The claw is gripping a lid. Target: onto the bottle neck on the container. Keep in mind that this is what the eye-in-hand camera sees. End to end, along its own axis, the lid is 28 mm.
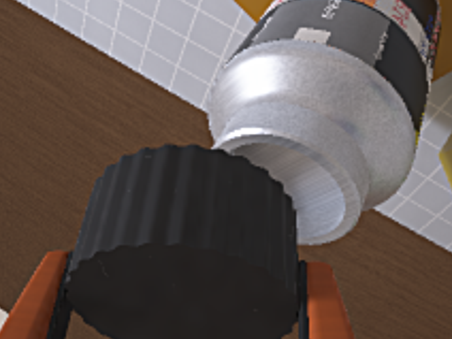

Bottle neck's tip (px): [280, 194]
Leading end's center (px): [192, 219]
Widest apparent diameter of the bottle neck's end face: 157 px
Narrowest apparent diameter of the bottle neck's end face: 98 px
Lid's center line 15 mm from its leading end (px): [186, 265]
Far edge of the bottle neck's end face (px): [256, 230]
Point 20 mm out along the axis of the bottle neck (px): [255, 244]
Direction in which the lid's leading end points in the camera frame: [0.01, -0.63, 0.77]
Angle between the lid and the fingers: 0°
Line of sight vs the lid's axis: 51°
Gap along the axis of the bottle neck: 26.3 mm
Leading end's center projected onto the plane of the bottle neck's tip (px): [231, 154]
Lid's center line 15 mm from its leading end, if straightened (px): [166, 262]
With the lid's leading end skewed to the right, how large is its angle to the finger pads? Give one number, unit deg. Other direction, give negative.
0
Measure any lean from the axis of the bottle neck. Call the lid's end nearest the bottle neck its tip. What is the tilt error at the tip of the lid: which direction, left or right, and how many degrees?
Left, 19°
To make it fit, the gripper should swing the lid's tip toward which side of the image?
Right
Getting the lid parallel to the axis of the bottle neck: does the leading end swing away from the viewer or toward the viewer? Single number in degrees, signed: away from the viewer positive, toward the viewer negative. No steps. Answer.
-8
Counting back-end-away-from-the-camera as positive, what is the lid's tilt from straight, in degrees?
-8 degrees
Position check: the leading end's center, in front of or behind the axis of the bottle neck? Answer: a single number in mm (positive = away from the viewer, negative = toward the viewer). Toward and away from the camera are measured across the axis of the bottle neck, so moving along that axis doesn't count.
-5.4
